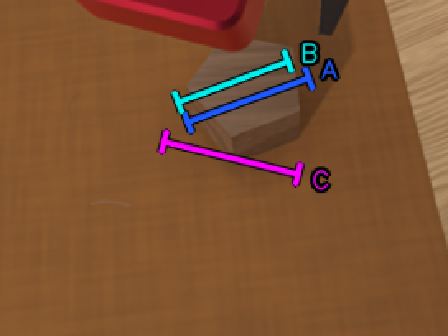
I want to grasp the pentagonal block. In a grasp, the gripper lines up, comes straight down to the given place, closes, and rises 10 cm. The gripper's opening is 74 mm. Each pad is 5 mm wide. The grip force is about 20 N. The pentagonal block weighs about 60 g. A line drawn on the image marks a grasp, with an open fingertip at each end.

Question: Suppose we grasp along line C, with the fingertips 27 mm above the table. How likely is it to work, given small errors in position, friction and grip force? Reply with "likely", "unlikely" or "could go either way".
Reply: unlikely
